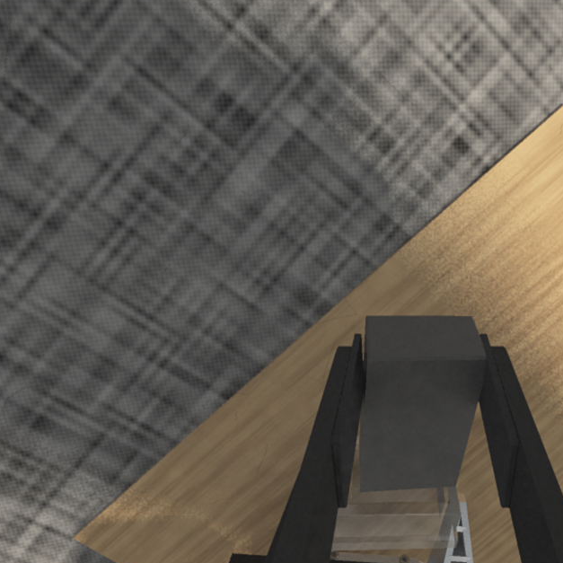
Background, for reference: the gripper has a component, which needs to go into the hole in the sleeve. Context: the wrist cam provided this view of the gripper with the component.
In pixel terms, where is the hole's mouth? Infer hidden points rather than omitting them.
(397, 472)
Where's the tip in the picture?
(405, 464)
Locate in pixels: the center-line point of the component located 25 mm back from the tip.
(412, 417)
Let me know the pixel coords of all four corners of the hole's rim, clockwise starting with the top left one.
(354, 447), (439, 447), (445, 499), (351, 500)
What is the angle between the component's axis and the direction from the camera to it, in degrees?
33
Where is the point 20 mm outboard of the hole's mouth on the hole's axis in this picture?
(403, 441)
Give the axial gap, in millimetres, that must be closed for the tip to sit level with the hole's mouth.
11.2 mm
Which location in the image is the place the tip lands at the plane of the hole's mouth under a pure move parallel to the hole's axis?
(402, 481)
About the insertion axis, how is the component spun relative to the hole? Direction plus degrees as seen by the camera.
CCW 3°
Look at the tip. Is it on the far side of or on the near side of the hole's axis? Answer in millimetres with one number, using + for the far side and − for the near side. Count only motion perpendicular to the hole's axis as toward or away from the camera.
-3.0
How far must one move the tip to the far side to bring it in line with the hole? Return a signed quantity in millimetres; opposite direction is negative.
3.0
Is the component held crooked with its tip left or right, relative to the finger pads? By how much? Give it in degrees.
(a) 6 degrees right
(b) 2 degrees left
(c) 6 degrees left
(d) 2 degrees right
c
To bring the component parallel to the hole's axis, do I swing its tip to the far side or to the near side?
Far side
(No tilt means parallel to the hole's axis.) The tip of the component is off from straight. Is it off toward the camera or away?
toward
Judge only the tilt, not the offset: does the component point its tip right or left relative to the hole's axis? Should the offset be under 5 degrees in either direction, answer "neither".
neither
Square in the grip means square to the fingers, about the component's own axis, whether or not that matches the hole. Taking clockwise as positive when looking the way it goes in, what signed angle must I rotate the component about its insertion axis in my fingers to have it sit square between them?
7°
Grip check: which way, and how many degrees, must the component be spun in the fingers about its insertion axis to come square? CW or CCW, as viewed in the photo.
CW 7°
